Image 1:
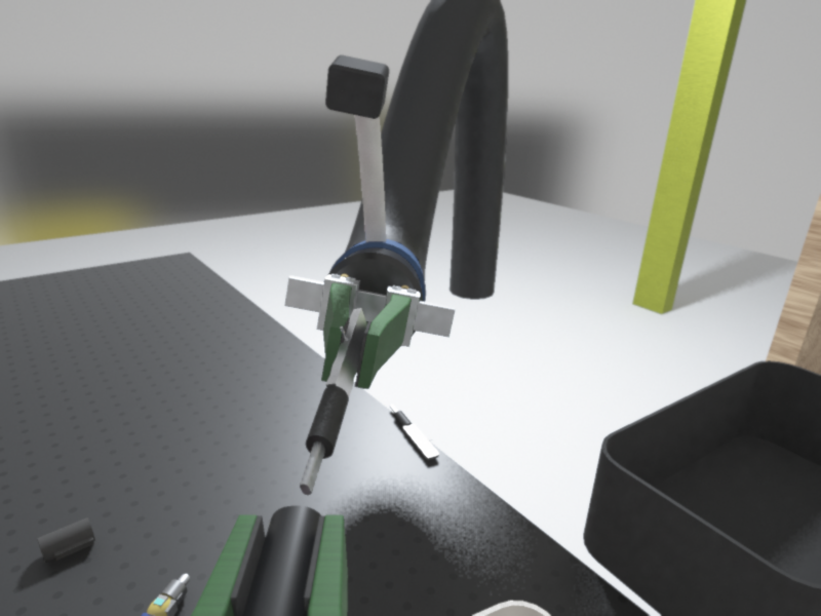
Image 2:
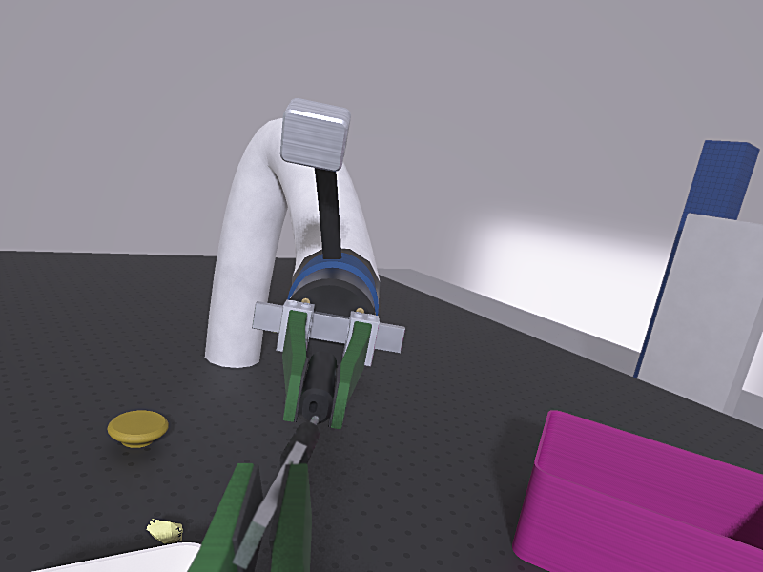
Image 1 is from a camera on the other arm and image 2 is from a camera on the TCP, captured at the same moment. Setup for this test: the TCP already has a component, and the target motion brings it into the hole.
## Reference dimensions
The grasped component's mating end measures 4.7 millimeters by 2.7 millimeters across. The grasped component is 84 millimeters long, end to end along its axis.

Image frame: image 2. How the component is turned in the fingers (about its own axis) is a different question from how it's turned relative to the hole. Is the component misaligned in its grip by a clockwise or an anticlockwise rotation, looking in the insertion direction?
Clockwise
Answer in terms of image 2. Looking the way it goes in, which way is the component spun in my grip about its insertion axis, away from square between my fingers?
Clockwise
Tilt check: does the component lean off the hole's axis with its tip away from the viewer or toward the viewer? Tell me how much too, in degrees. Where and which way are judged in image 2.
7.8° away
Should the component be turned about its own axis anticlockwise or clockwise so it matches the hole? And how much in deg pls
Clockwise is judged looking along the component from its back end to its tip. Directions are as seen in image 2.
14.7° anticlockwise
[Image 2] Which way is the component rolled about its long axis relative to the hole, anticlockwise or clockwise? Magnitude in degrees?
14.7° clockwise
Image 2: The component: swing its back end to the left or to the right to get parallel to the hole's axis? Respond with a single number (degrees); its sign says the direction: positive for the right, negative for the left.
6.3
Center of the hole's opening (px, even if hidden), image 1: [303, 523]
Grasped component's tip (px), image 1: [305, 489]
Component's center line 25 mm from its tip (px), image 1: [327, 423]
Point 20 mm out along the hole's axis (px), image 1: [315, 468]
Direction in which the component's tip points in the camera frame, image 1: [-0.11, 0.54, -0.83]
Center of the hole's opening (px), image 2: [313, 406]
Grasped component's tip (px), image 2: [314, 421]
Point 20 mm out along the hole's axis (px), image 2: [308, 430]
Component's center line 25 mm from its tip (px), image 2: [301, 445]
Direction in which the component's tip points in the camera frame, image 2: [0.04, -0.06, 1.00]
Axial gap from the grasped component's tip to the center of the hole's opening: 12 mm
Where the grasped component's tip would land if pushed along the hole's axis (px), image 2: [316, 407]
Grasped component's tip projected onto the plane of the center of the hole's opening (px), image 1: [297, 523]
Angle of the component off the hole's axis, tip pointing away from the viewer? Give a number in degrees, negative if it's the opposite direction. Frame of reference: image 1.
9.1
